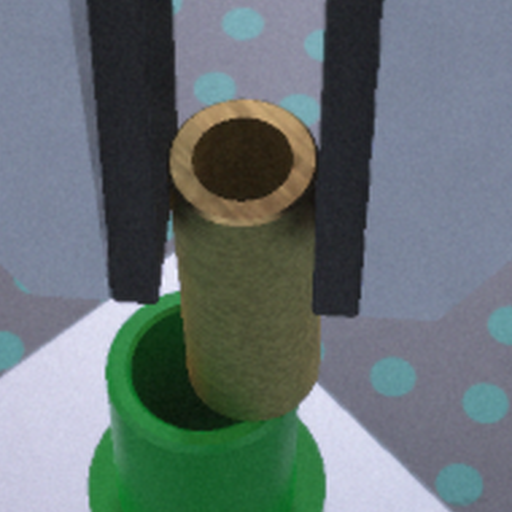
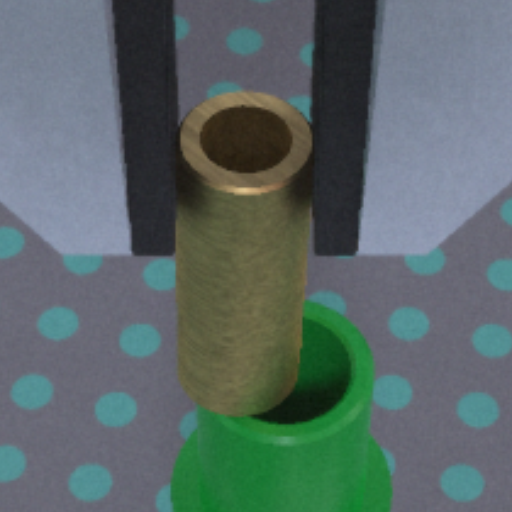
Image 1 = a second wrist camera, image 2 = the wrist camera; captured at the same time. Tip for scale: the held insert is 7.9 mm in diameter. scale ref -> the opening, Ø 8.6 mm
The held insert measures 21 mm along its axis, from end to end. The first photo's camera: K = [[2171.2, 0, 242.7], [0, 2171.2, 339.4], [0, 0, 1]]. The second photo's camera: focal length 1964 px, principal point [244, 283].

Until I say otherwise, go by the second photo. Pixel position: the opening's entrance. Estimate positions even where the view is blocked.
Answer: [284, 365]

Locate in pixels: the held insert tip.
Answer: [237, 366]

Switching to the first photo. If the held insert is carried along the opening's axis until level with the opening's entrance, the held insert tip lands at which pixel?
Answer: [253, 365]

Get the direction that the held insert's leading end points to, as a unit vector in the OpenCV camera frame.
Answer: [0.03, 0.50, 0.87]

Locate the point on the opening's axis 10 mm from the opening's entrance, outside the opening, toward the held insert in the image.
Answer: [198, 274]

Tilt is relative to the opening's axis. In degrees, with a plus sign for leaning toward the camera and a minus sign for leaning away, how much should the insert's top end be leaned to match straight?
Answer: -2°

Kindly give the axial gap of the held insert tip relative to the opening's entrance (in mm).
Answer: 0.3 mm

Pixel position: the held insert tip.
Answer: [253, 362]

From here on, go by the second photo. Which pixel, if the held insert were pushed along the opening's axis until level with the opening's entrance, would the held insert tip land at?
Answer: [237, 369]

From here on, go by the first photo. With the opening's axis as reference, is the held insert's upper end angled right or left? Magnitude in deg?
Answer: left, 2°

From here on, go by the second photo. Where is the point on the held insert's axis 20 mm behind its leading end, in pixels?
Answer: [245, 155]

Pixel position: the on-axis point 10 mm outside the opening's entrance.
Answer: [287, 271]

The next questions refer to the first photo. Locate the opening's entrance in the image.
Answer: [202, 365]

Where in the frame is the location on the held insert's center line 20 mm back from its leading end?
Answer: [243, 173]

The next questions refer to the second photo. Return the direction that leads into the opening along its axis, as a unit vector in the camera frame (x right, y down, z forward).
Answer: [0.00, 0.61, 0.80]

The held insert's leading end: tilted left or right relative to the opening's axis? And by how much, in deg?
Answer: left, 1°
